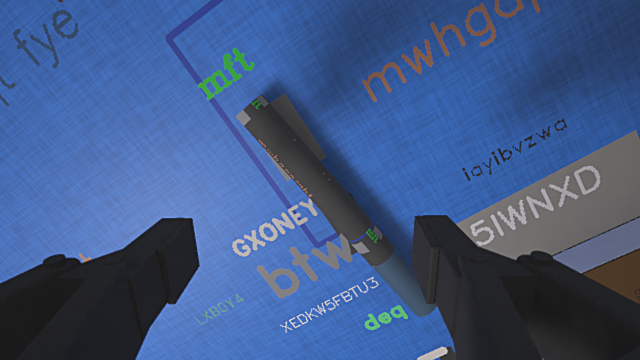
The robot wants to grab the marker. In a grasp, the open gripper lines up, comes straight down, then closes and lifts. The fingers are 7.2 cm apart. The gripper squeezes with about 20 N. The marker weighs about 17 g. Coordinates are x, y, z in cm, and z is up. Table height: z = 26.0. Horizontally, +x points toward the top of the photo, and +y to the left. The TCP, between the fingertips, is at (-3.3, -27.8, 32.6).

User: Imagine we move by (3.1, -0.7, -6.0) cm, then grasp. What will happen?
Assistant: A finger hits the marker on the way in.

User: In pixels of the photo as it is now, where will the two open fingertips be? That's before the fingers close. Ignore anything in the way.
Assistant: (251, 120) and (405, 117)

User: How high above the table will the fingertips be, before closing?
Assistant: 0.6 cm

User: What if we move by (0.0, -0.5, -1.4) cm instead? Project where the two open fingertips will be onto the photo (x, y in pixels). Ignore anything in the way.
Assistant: (222, 223) and (416, 221)

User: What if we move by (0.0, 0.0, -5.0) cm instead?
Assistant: (234, 190) and (389, 188)

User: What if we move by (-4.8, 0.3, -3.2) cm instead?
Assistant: (226, 299) and (381, 298)

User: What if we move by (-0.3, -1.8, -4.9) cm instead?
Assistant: (273, 196) and (428, 194)
